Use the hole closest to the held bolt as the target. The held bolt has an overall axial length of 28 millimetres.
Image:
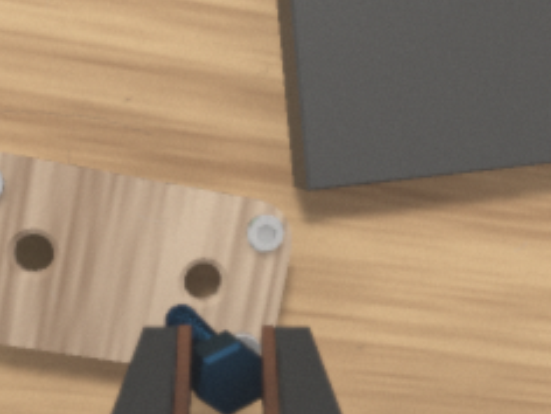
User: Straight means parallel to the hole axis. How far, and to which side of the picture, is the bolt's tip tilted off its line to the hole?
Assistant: 12° to the left
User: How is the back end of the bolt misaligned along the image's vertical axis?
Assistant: Tilted down
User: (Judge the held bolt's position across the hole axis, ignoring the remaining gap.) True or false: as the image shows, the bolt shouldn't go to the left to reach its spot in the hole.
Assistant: True
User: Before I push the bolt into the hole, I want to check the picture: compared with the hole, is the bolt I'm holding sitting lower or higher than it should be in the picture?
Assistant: lower
